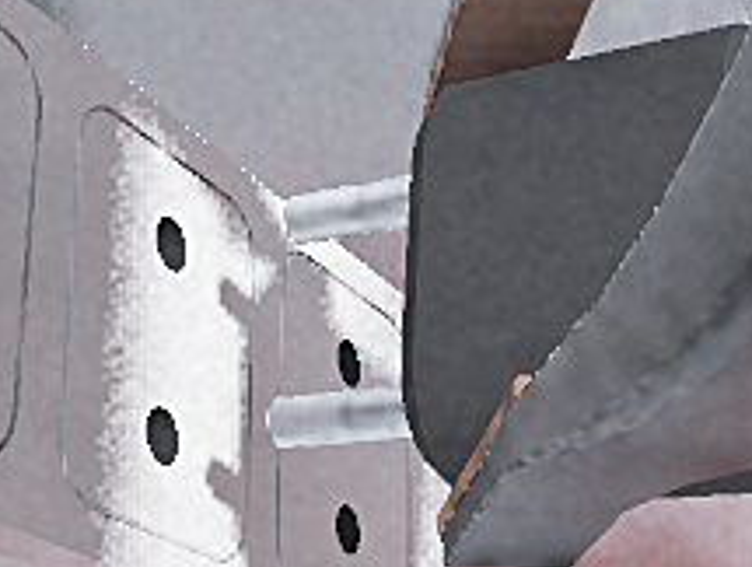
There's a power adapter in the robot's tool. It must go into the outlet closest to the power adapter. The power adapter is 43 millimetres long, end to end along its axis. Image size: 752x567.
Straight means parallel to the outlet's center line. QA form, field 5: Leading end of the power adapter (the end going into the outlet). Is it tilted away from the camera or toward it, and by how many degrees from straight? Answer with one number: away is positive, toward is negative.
2°

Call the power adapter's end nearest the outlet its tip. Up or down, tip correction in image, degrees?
Down 3°
